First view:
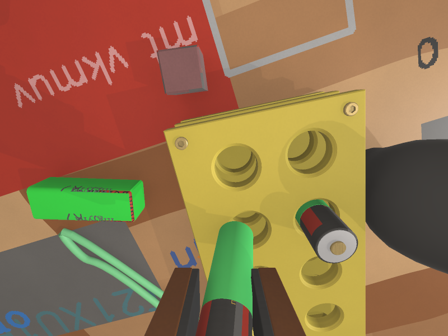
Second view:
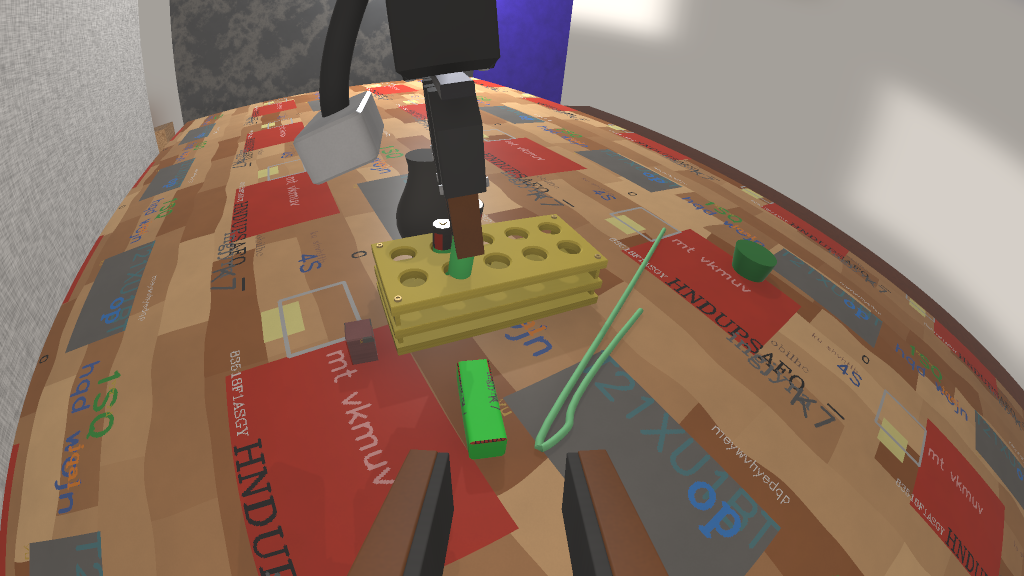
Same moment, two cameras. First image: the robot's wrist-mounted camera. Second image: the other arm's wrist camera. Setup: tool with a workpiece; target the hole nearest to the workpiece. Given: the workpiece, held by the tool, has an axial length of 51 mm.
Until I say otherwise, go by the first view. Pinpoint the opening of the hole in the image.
(248, 230)

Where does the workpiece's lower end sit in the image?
(235, 234)

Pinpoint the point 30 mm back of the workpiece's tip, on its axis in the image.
(227, 303)

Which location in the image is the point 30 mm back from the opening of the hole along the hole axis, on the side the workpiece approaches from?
(259, 291)

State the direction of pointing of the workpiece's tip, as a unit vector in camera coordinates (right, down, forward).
[0.12, -0.40, 0.91]

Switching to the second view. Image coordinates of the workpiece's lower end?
(459, 271)

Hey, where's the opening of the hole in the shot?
(456, 268)

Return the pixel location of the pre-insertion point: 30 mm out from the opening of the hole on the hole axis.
(457, 226)

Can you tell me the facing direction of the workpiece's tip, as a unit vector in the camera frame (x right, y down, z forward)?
[-0.20, 0.71, 0.68]

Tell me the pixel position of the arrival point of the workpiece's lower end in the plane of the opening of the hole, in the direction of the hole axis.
(459, 273)

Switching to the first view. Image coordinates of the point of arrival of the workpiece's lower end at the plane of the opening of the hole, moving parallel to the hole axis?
(235, 233)

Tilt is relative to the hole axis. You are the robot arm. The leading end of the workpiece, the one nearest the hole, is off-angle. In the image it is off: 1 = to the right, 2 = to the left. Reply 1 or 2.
1

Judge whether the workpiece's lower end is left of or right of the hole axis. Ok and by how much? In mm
Left, 5.5 mm

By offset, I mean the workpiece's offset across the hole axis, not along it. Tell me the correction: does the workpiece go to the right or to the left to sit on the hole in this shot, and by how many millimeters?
To the right, 5.5 millimeters

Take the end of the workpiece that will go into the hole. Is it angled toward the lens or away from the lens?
Toward the lens

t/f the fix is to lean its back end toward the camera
true
